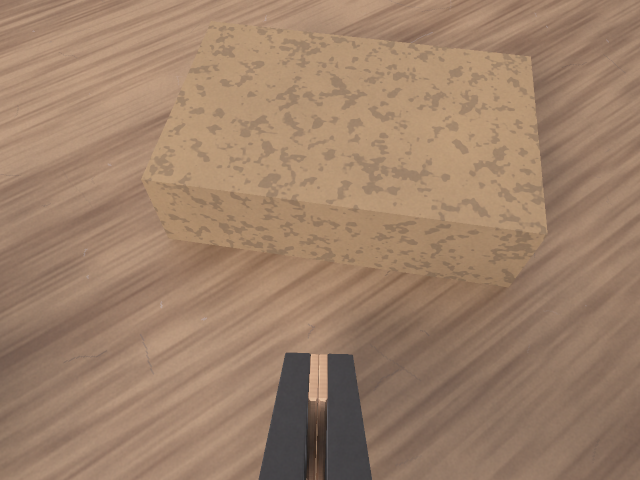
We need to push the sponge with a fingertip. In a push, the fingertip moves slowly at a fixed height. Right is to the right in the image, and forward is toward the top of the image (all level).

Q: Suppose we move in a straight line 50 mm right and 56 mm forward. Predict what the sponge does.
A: It slides, and turns counterclockwise by about 25° (seen from above).

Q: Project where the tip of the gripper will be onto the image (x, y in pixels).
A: (486, 200)

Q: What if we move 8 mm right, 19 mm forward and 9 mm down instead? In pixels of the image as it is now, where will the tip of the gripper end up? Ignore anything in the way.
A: (347, 329)
